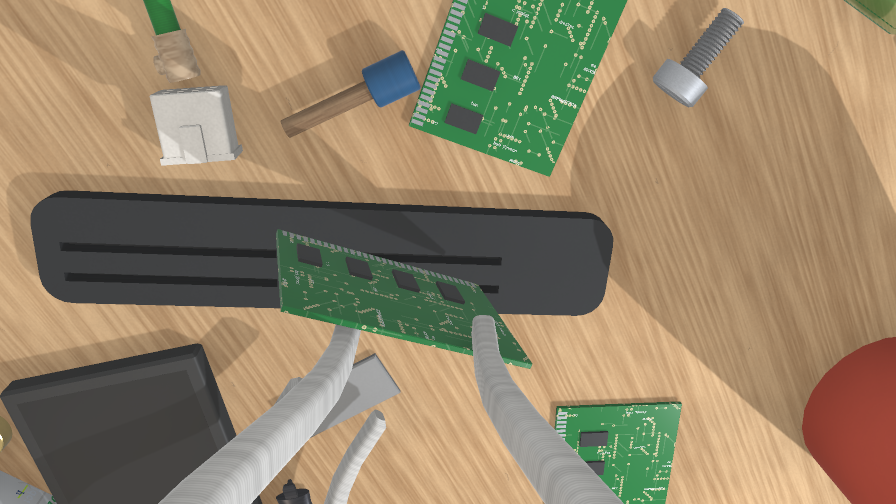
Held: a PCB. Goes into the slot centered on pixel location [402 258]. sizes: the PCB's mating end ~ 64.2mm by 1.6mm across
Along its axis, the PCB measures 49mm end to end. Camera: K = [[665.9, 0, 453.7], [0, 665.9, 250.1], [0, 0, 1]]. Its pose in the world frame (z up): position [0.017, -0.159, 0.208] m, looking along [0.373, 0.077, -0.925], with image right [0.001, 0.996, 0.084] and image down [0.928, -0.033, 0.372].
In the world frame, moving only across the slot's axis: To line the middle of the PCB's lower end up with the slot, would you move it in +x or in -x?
+x

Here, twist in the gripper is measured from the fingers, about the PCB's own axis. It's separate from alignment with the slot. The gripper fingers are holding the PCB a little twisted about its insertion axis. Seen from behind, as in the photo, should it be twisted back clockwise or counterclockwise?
Counterclockwise

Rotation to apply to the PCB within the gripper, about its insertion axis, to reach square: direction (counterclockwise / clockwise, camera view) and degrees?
counterclockwise, 18°

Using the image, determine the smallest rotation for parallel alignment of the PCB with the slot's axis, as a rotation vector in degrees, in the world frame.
[10, -1, 0]

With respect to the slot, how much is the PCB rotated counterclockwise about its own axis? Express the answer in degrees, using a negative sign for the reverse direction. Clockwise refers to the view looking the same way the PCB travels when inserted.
-18

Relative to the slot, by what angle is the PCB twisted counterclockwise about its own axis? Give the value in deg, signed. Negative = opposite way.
-18

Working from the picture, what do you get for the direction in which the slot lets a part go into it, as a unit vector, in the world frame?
[0.00, 0.00, -1.00]

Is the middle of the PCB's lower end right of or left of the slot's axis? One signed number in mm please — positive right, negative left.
-6.2

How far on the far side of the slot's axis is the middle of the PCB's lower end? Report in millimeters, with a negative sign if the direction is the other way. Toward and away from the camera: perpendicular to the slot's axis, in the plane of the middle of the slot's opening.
-5.6

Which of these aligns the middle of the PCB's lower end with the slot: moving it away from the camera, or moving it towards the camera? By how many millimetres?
Away, 5.6 mm

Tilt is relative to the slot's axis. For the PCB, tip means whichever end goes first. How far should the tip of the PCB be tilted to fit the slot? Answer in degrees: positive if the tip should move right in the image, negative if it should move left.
+10°

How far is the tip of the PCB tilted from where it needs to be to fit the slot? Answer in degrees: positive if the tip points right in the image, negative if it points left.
-10°

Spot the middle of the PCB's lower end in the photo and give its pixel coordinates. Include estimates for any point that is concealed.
[382, 260]

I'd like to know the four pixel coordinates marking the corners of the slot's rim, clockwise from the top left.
[299, 250], [502, 257], [501, 265], [299, 258]

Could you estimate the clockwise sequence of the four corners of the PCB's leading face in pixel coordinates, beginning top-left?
[281, 229], [474, 282], [472, 287], [279, 234]

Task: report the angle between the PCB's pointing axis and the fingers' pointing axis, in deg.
14°

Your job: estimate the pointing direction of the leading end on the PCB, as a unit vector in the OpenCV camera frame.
[-0.26, -0.38, 0.89]

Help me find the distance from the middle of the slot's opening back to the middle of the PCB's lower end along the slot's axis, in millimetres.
15.2 mm

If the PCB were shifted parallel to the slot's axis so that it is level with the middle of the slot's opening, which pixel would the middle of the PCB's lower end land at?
[383, 242]

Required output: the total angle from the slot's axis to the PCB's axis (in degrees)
10°
